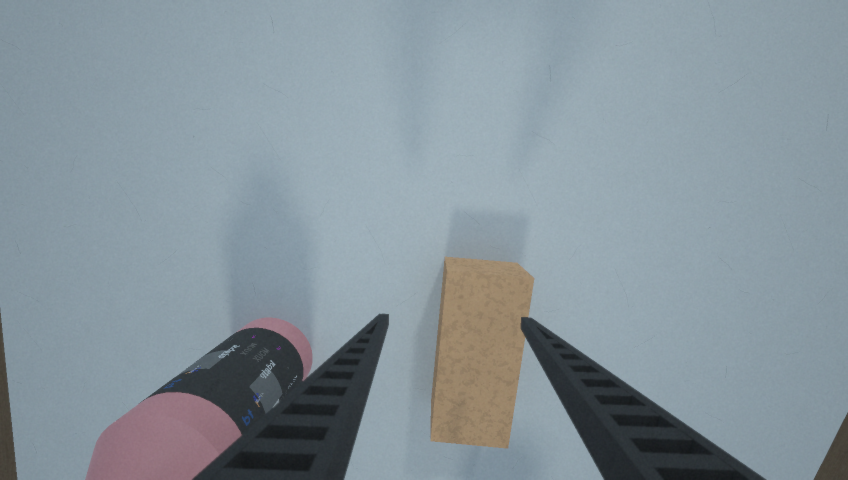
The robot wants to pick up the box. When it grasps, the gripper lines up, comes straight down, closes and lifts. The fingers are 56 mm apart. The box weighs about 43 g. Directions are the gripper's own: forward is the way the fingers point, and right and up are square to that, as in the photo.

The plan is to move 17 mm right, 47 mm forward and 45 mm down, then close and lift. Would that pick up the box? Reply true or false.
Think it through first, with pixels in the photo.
Open fingertips: [428, 354] and [520, 357]
Their height above the table: 24 mm
Way in: clear.
The fingers overlap it by 9 mm from their tips.
Width at the pads: 47 mm
Once gripped, the pads press on it head-on.
Weight: about 43 g
Center of mass: [475, 349], 1 mm horizontally from the middle of where it's gripped
The pads can hold that.
Answer: true

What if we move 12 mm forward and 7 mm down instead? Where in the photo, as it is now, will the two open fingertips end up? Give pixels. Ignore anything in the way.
[392, 322] and [511, 325]

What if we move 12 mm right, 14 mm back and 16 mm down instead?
[415, 374] and [560, 378]

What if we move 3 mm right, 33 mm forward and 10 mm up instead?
[403, 275] and [509, 277]

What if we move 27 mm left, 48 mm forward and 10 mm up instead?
[355, 265] and [451, 267]

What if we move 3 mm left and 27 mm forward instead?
[391, 296] and [499, 299]

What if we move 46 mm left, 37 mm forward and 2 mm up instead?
[316, 284] and [417, 286]

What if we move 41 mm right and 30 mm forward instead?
[474, 295] and [582, 297]
